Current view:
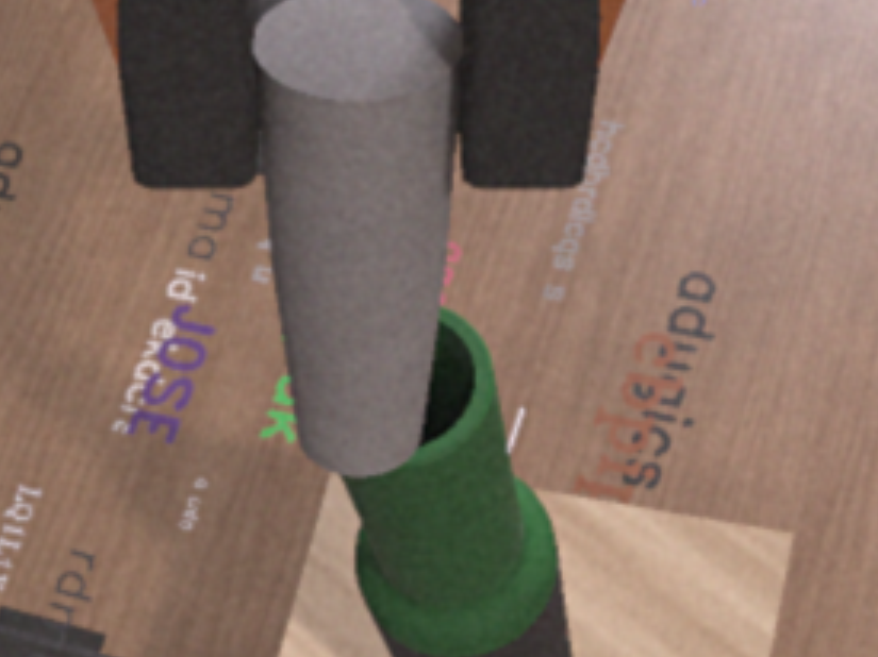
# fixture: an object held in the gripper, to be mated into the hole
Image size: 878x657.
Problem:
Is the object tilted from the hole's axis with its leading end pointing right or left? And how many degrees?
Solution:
15° left
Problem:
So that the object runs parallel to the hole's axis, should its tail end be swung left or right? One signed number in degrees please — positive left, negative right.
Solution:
15
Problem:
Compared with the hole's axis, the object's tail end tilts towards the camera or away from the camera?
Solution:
Away
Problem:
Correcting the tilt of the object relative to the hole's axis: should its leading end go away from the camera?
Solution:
Yes
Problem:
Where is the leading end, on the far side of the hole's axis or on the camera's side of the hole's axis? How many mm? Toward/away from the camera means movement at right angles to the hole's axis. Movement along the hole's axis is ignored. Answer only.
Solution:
6.1 mm to the camera's side
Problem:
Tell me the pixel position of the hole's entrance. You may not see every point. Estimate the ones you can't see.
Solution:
[400, 381]
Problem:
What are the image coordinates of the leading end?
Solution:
[358, 431]
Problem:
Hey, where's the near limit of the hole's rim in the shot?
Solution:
[423, 445]
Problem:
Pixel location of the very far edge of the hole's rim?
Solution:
[377, 318]
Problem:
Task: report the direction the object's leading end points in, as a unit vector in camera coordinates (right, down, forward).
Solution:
[0.00, 0.61, 0.79]
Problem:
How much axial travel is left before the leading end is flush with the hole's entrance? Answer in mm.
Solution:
4.9 mm
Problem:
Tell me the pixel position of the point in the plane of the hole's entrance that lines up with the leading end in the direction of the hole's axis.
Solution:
[367, 454]
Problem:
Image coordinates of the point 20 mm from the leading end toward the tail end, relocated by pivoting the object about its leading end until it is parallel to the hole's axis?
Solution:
[315, 322]
